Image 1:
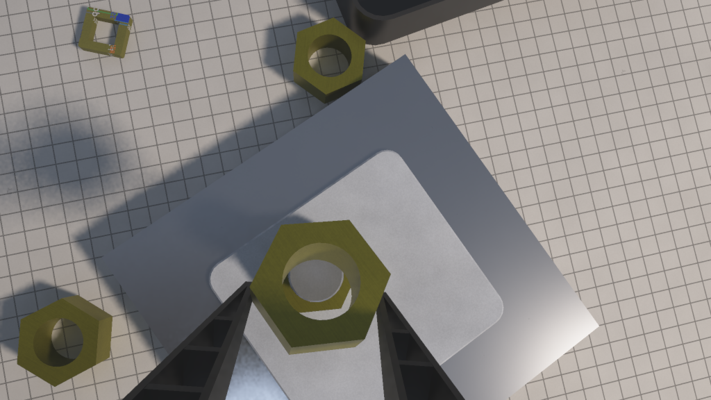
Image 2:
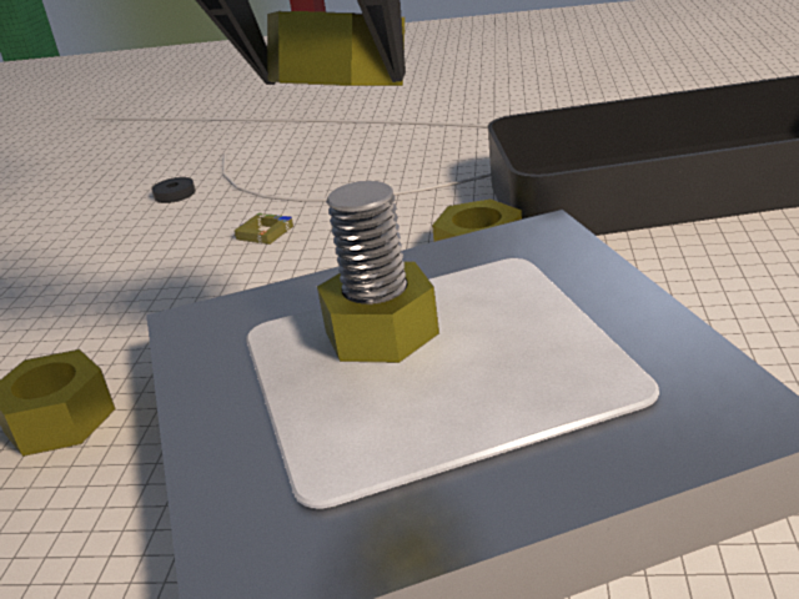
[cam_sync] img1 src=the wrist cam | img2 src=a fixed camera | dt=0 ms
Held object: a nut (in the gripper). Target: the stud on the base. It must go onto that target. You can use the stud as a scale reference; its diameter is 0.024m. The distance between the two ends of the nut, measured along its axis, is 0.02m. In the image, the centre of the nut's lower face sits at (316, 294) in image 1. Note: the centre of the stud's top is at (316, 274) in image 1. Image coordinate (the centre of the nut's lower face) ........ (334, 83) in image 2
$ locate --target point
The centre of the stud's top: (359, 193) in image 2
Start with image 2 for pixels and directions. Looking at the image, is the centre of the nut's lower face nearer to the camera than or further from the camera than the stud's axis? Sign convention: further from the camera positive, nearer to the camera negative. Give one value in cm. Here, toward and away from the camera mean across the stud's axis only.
-0.43

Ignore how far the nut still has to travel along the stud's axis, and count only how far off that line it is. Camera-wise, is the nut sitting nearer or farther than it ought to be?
nearer

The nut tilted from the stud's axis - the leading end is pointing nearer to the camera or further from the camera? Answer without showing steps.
nearer

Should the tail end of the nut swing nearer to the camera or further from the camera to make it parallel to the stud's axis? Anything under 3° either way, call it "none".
nearer

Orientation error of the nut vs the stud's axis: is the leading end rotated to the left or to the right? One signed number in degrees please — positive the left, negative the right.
10

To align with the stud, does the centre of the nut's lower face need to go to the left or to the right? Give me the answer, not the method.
right
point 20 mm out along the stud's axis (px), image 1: (317, 276)
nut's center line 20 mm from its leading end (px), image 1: (321, 280)
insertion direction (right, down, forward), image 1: [-0.09, 0.09, 0.99]
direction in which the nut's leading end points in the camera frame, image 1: [-0.15, 0.37, 0.92]
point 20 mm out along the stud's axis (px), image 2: (351, 137)
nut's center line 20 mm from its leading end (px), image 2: (334, 16)
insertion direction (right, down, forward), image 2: [0.11, 0.86, 0.50]
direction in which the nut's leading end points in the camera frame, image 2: [-0.03, 0.96, 0.27]
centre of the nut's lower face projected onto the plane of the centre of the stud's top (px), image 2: (353, 199)
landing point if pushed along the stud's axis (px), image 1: (314, 286)
